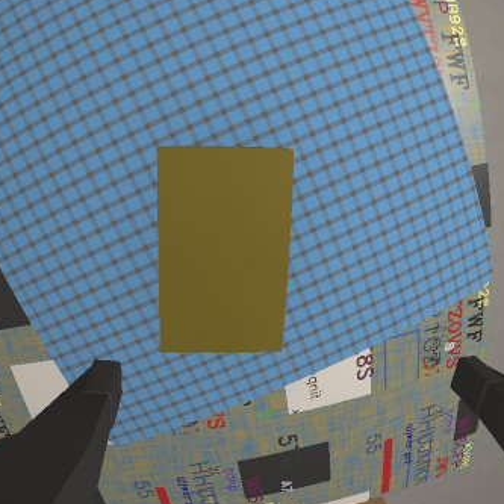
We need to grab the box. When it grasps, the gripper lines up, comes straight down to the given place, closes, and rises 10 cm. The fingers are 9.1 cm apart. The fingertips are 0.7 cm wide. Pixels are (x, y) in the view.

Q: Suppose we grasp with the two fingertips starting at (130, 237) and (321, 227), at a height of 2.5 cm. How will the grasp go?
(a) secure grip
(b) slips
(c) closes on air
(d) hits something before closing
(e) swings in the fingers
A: a
